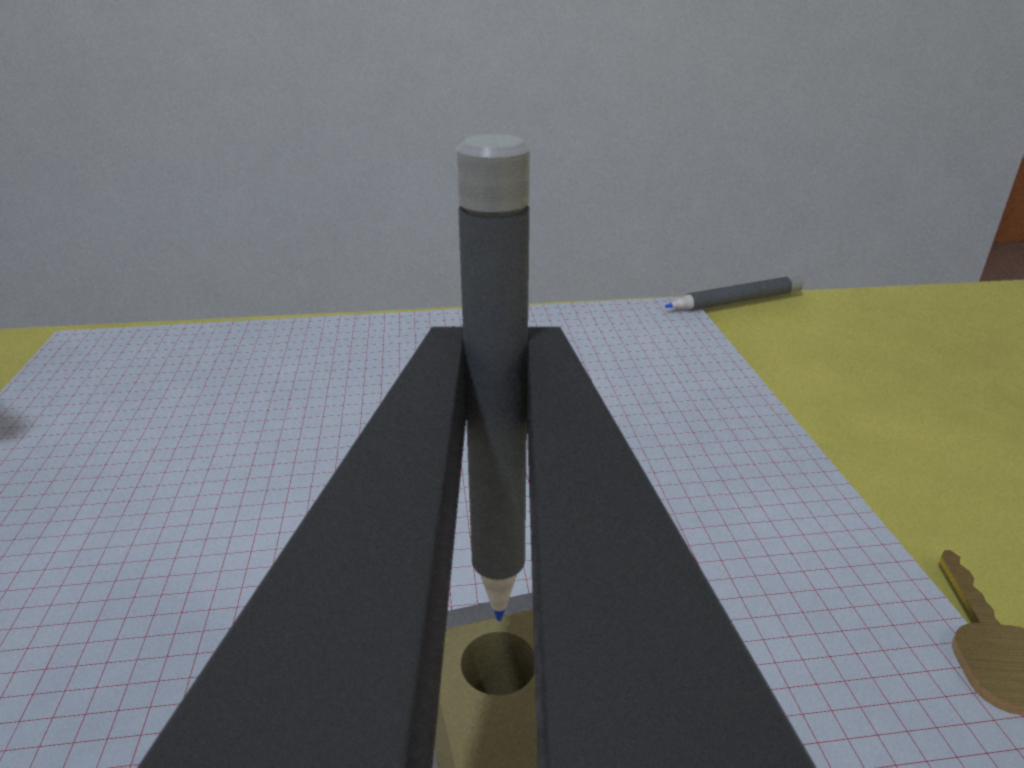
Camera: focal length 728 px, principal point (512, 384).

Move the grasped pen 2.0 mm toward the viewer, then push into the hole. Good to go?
Yes. It's already straight, so go ahead.

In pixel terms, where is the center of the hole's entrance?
(498, 662)

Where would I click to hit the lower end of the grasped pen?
(499, 619)

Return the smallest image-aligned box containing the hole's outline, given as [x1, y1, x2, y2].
[460, 631, 536, 695]

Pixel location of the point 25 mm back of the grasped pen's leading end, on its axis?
(497, 521)

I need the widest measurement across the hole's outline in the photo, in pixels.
76

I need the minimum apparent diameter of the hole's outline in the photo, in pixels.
63

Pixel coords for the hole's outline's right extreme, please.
(536, 661)

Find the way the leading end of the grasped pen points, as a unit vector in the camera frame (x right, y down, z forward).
[0.00, 0.86, 0.51]

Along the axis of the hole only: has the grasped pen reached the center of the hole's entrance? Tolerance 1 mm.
no

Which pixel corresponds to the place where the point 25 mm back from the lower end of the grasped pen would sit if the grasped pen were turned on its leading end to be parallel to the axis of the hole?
(497, 521)

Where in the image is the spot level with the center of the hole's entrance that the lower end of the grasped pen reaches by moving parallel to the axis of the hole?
(499, 653)
